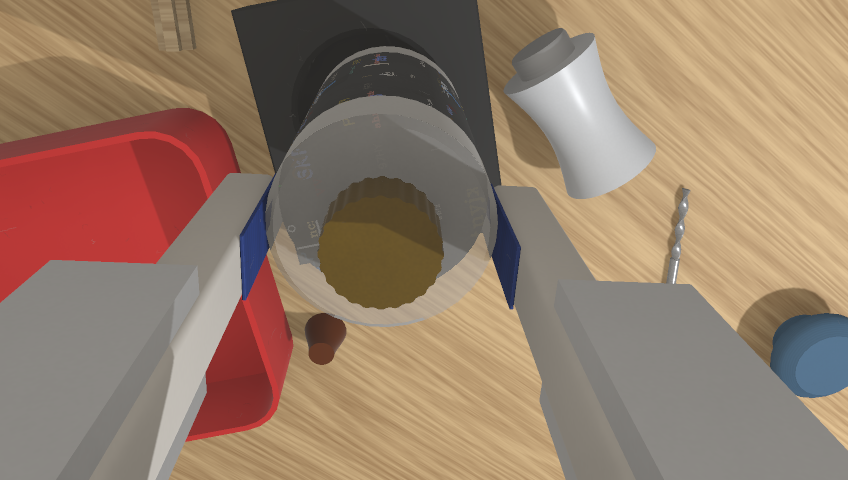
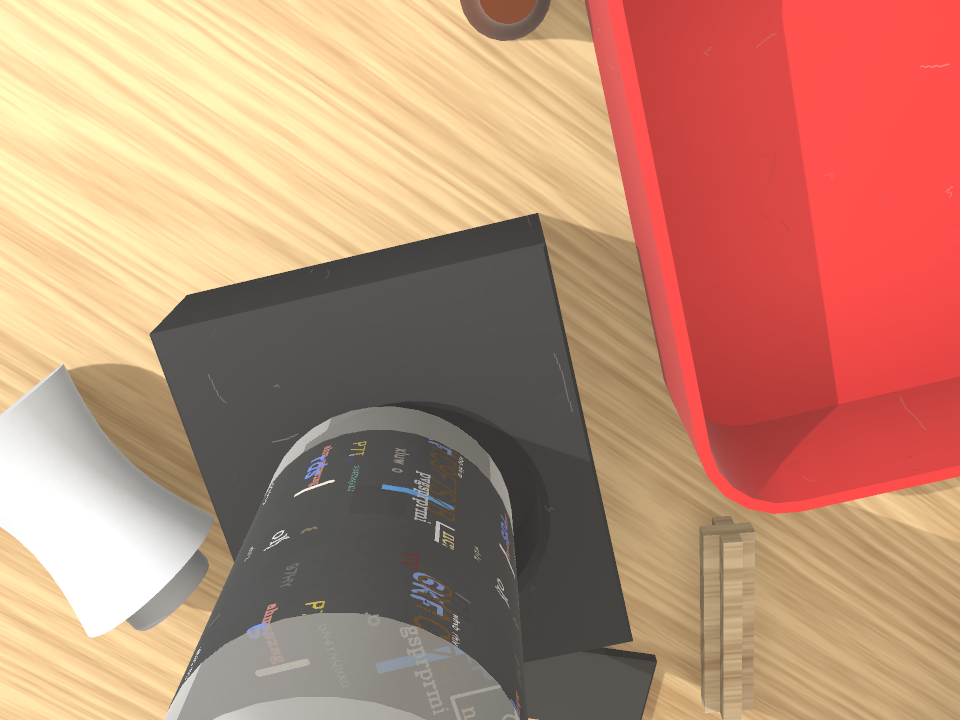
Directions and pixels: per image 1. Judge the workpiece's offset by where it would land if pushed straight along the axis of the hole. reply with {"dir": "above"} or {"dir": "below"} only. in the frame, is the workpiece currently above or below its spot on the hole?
{"dir": "below"}

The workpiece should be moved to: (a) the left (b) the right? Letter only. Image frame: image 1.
a

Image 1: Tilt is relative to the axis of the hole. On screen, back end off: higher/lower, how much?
Lower, 2°

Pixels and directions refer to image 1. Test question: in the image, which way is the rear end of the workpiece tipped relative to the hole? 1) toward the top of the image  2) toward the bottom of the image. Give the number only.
2

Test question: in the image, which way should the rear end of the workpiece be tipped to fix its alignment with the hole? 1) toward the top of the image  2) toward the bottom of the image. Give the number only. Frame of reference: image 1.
1
